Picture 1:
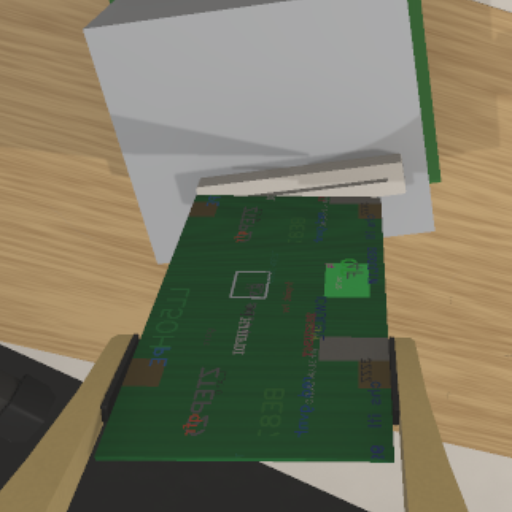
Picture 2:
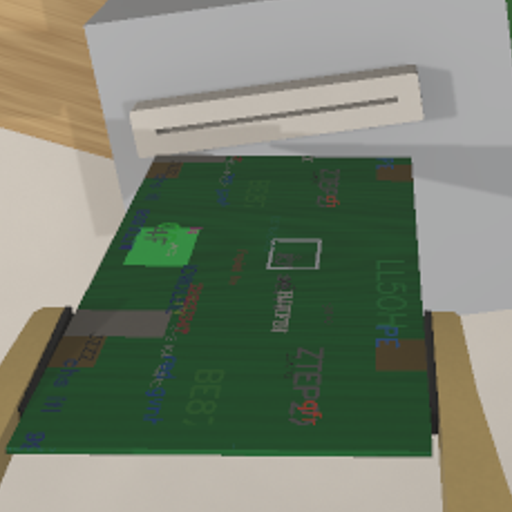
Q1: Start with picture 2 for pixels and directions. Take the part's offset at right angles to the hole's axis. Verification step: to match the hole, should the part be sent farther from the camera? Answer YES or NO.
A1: NO
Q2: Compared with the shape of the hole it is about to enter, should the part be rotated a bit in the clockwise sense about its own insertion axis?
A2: No
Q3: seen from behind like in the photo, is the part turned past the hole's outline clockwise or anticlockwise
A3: clockwise
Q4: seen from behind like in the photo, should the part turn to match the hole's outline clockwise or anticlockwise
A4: anticlockwise
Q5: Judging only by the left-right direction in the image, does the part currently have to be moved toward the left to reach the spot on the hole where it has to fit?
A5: Yes
